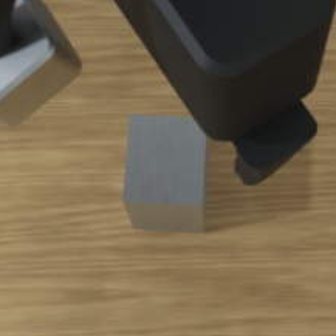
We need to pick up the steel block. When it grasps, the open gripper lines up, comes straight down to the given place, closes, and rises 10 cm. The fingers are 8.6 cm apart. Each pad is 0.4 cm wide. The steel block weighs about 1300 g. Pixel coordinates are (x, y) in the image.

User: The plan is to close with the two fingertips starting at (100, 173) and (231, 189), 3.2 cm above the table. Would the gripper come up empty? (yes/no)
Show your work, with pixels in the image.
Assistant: Way in: clear.
The fingers overlap it by 2.9 cm from their tips.
Width at the pads: 4.8 cm
Once gripped, the pads press on it head-on.
Weight: about 1300 g
Center of mass: (168, 176), 0.4 cm horizontally from the middle of where it's gripped
The pads can hold that.
Answer: no
